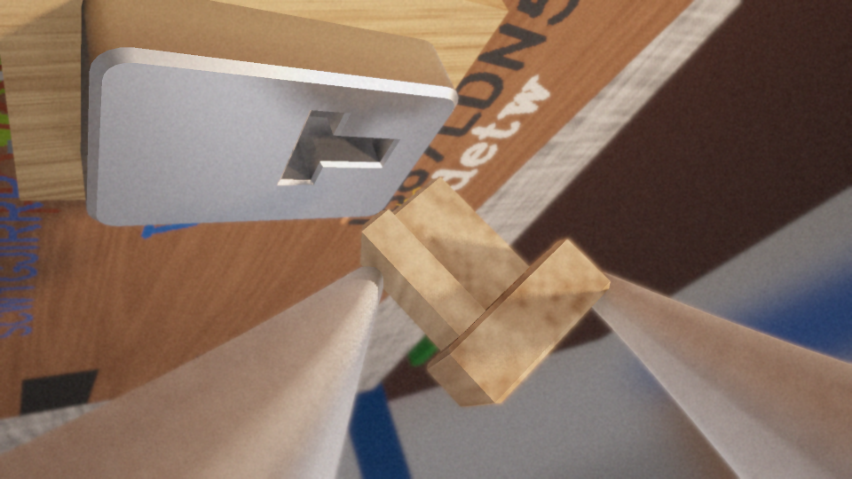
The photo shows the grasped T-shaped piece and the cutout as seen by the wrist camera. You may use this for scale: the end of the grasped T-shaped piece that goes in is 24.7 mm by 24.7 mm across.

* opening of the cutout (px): (344, 152)
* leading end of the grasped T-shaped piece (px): (397, 212)
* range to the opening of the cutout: 13.7 cm
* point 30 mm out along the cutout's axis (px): (382, 256)
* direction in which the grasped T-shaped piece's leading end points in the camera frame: [-0.68, -0.71, 0.15]
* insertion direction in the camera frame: [-0.34, -0.85, 0.41]
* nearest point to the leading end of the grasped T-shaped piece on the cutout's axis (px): (368, 219)
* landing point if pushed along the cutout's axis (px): (371, 146)
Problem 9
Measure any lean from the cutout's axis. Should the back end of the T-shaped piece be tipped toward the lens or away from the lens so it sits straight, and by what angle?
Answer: Toward the lens, 13°
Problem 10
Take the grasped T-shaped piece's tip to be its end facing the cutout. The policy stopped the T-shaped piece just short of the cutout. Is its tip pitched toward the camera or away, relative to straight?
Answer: Its tip is pitched toward the camera.
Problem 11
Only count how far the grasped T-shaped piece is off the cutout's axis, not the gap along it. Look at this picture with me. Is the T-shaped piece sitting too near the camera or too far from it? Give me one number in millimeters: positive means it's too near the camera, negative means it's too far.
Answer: -1.6 mm
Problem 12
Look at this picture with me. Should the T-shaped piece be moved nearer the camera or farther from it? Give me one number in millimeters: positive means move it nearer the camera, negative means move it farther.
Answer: +1.6 mm
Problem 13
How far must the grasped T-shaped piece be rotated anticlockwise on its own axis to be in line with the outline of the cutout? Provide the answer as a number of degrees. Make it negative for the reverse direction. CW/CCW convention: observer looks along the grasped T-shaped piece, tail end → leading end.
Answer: -27
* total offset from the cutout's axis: 0.0069 m
